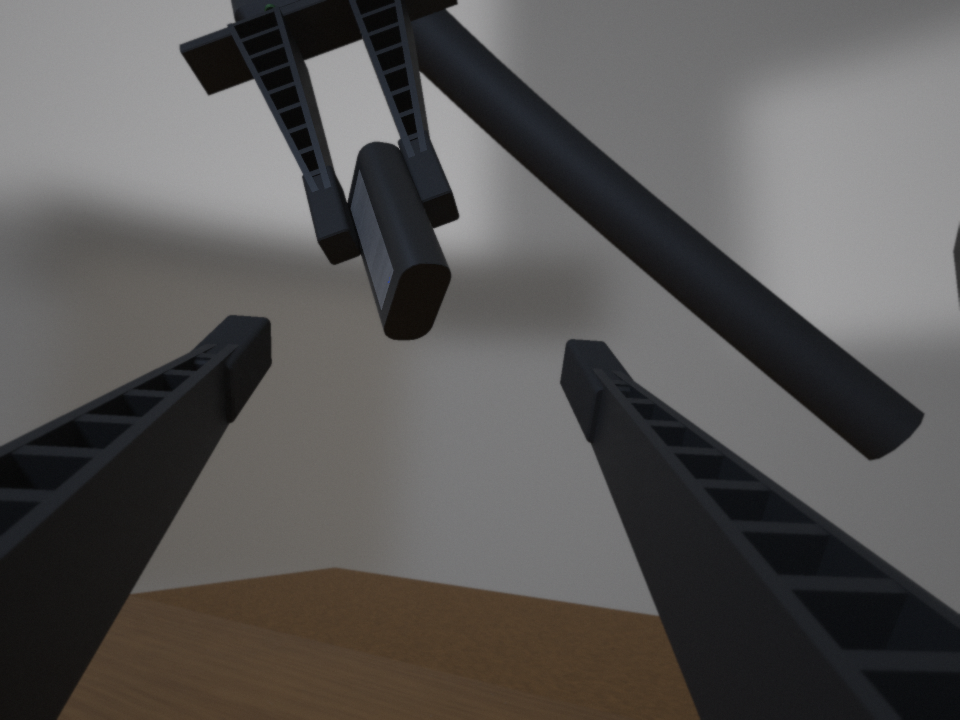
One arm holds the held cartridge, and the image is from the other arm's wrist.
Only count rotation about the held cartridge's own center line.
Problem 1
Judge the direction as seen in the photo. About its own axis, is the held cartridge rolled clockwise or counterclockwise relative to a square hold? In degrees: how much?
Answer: clockwise, 32 degrees
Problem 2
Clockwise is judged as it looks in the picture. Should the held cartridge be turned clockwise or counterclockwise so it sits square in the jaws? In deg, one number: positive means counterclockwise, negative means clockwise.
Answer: 32
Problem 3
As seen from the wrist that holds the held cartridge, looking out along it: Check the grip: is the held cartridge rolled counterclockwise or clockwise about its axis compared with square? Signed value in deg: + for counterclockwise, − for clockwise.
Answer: 32
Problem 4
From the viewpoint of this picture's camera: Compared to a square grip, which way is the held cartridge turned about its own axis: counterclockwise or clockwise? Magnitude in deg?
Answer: clockwise, 32 degrees
